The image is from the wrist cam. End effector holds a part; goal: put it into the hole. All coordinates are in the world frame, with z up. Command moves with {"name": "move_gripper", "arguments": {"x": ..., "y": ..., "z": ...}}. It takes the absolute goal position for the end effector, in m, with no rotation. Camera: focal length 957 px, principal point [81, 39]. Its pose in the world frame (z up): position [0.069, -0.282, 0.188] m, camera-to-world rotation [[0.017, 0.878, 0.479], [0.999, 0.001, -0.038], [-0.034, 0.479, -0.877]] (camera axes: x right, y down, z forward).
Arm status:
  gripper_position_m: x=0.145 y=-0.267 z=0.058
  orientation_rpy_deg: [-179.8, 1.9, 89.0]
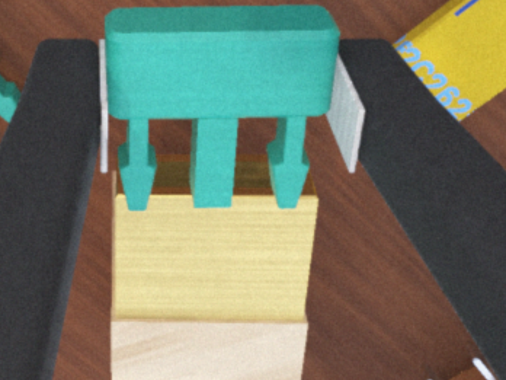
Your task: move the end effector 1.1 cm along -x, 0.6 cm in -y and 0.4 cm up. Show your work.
Now at x=0.145 y=-0.267 z=0.058
Move by x=-0.011 y=-0.006 z=0.004
x: 0.145 - 0.011 = 0.134
y: -0.267 - 0.006 = -0.273
z: 0.058 + 0.004 = 0.062
Answer: {"name": "move_gripper", "arguments": {"x": 0.134, "y": -0.273, "z": 0.062}}

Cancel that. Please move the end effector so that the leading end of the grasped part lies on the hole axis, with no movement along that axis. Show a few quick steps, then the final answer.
Now at x=0.145 y=-0.267 z=0.058
Move by x=0.000 y=0.003 z=-0.020
x: 0.145 + 0.000 = 0.145
y: -0.267 + 0.003 = -0.264
z: 0.058 - 0.020 = 0.038
Answer: {"name": "move_gripper", "arguments": {"x": 0.145, "y": -0.264, "z": 0.038}}
